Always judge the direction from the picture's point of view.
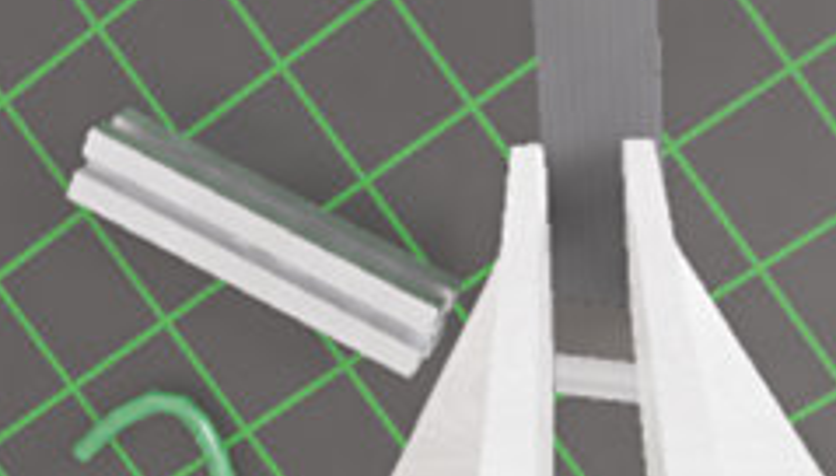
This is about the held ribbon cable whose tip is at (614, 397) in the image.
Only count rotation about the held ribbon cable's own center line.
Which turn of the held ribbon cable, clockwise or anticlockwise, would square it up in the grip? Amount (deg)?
anticlockwise, 22°
